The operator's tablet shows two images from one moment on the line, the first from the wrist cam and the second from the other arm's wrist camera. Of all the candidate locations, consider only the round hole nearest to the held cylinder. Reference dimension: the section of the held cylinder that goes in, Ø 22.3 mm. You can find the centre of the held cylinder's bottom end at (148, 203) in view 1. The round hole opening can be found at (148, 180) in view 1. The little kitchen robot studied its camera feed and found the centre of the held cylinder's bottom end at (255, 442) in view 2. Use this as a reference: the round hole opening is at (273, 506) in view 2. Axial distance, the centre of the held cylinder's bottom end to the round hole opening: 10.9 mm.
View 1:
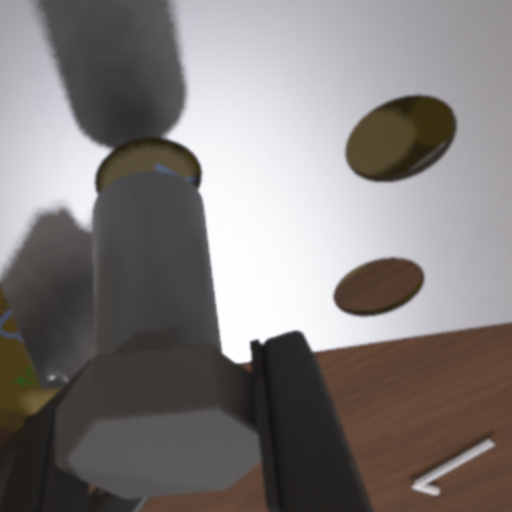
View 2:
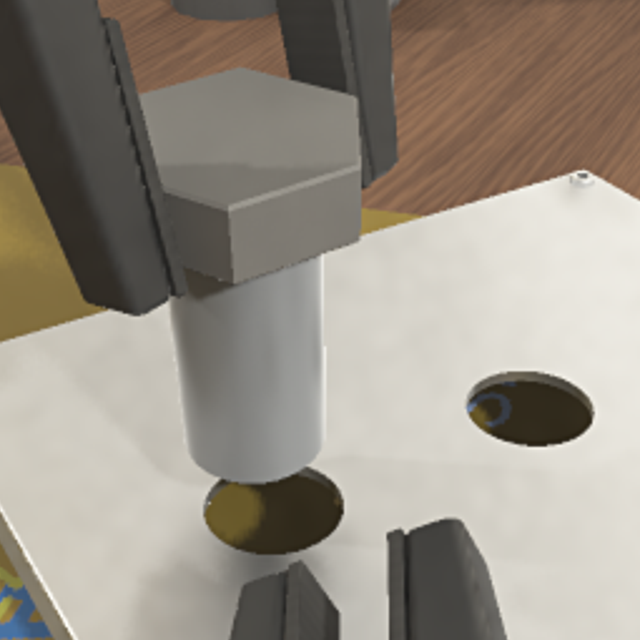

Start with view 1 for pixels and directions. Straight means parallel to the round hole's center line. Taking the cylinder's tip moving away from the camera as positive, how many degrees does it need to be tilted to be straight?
4°
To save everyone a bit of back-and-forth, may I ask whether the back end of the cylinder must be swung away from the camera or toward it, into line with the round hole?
Toward
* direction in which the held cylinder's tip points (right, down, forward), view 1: [-0.05, -0.82, 0.57]
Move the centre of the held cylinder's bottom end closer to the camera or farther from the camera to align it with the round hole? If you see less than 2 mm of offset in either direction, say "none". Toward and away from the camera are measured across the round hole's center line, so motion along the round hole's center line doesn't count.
farther
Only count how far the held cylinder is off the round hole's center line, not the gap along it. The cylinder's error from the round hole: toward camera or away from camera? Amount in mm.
Toward camera, 3.9 mm.
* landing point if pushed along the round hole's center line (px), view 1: (143, 167)
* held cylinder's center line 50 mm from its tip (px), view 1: (165, 431)
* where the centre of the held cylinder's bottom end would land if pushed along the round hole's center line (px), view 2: (258, 494)
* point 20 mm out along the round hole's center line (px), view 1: (158, 249)
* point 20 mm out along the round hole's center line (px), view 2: (269, 408)
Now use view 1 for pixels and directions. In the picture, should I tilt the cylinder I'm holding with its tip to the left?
Yes
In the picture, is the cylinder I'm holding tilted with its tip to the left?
No
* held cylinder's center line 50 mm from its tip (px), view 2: (237, 164)
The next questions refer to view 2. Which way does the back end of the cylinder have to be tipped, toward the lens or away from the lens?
Away from the lens
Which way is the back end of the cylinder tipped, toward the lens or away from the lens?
Toward the lens
